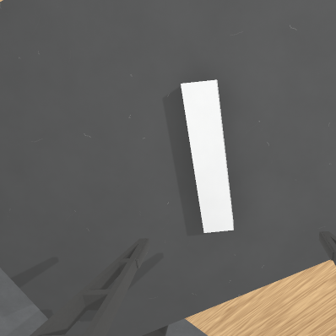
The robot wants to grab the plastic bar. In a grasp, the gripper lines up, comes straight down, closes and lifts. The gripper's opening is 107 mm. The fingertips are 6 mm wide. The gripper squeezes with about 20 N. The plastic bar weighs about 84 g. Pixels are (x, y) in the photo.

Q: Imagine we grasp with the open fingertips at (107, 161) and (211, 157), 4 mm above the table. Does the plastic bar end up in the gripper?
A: No
